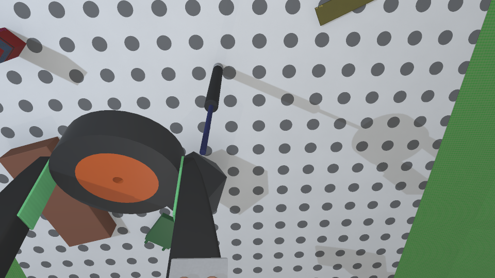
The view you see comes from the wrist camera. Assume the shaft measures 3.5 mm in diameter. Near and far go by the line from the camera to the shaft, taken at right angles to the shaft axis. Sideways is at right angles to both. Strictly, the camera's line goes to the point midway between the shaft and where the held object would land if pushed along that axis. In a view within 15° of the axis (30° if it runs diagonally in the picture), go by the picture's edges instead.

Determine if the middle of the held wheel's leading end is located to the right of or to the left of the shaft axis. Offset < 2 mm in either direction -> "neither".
Left
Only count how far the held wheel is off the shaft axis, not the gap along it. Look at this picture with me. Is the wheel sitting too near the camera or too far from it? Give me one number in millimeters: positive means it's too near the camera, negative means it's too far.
+2 mm
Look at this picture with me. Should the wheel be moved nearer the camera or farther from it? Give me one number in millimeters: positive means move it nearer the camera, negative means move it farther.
-2 mm
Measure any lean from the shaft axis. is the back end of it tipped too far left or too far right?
right
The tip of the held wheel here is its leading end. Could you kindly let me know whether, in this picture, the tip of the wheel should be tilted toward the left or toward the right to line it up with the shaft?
The tip should be tilted toward the right.
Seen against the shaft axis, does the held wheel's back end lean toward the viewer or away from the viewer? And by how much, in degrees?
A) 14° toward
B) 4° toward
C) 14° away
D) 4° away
C
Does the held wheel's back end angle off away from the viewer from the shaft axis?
Yes
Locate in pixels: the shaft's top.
(202, 153)
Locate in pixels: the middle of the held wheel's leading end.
(127, 153)
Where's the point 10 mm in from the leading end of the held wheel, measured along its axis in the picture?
(121, 171)
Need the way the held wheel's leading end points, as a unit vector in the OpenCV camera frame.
[-0.03, -0.69, 0.72]
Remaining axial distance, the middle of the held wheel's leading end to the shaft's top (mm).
24 mm
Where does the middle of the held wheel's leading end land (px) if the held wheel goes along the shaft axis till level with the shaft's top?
(142, 128)
